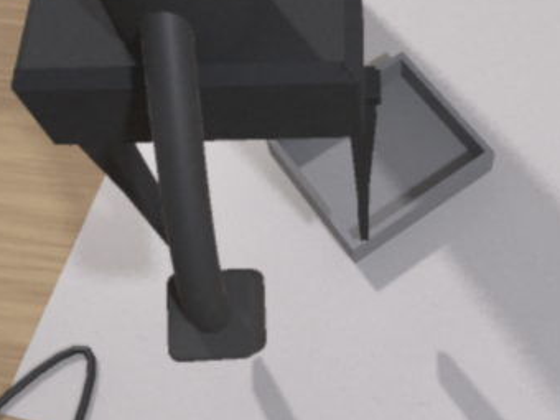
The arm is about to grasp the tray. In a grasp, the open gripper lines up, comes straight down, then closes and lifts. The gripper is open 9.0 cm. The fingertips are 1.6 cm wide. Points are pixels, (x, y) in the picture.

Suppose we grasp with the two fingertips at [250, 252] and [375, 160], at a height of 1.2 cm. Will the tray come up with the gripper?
Yes
